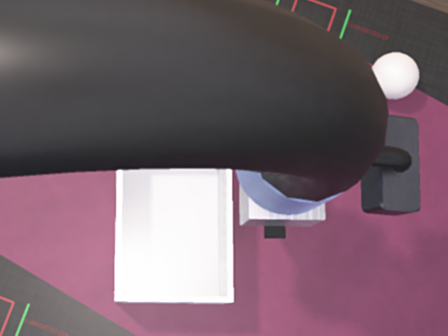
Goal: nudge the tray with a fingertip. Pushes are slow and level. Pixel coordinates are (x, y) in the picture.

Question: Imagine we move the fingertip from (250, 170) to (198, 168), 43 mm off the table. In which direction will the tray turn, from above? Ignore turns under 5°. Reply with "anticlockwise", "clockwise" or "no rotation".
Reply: anticlockwise
